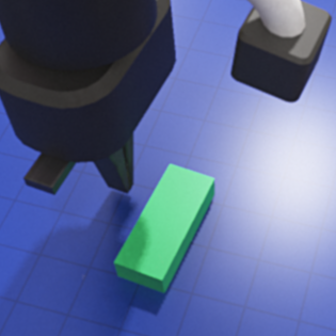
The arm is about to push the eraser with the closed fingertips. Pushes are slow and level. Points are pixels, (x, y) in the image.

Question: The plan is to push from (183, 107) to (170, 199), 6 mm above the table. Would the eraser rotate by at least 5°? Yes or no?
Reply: No

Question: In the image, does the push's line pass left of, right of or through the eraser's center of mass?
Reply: Through it

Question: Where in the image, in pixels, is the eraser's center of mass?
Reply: (167, 226)

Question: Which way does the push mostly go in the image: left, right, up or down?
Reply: down
